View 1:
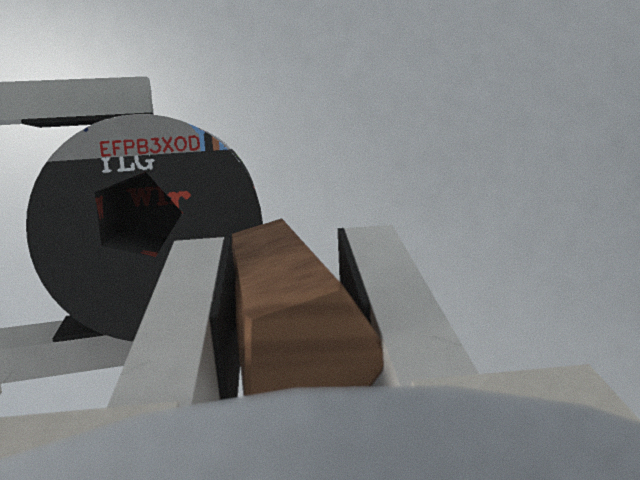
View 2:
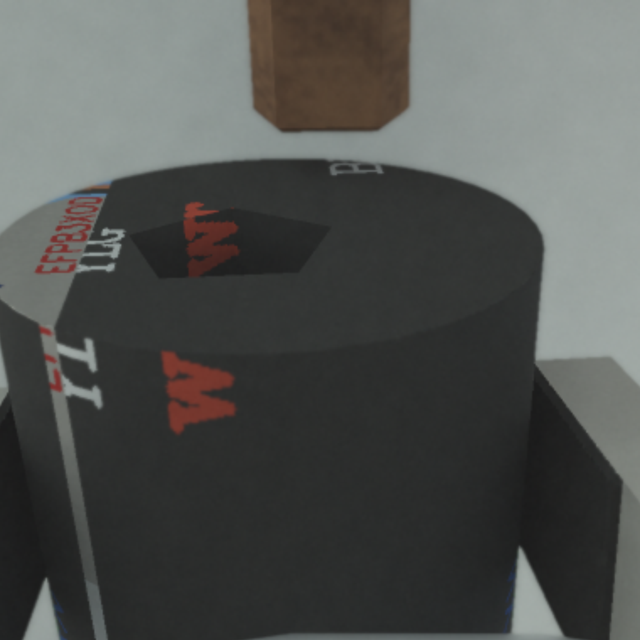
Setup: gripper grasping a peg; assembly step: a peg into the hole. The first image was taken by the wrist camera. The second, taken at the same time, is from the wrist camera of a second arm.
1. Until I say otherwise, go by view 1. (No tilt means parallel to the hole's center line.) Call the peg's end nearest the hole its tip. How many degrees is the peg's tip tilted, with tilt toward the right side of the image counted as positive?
-2°

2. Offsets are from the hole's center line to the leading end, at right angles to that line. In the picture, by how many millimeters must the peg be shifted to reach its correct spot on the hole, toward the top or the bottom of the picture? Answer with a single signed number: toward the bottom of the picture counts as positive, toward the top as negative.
-9.8 mm

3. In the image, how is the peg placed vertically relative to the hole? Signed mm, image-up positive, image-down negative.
-9.8 mm

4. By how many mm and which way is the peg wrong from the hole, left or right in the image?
29.6 mm right

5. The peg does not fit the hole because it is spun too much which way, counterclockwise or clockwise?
clockwise
